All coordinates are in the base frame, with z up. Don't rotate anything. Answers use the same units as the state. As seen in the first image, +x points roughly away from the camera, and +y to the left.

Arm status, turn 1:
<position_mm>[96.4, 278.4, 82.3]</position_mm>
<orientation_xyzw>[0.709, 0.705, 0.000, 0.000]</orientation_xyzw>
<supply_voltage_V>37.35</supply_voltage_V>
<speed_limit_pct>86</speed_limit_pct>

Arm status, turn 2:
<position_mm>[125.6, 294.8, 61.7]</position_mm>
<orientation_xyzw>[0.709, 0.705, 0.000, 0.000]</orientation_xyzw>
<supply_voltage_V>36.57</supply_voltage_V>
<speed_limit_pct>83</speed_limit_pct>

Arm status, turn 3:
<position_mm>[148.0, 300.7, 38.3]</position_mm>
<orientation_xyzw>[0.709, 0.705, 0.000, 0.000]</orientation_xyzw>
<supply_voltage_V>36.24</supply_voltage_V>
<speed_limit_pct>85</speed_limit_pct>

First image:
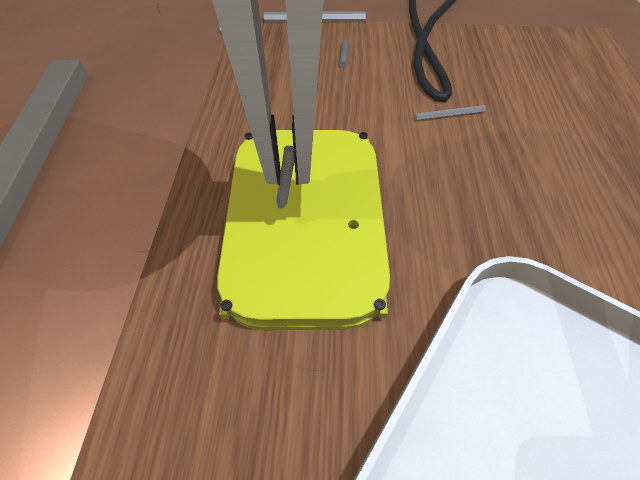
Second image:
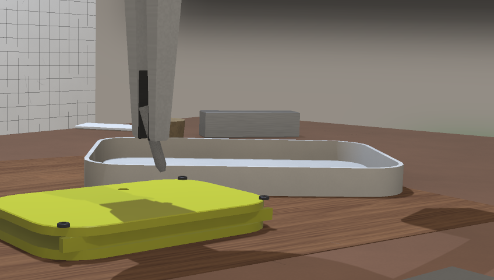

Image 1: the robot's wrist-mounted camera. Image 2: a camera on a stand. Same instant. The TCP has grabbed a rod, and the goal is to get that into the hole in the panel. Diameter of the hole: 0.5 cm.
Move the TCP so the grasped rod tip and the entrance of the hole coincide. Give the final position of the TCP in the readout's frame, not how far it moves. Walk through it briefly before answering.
Now at [148.0, 300.7, 38.3]
Move by [-0.4, -31.4, -12.5]
x: 148.0 - 0.4 = 147.6
y: 300.7 - 31.4 = 269.3
z: 38.3 - 12.5 = 25.8
Answer: [147.6, 269.3, 25.8]
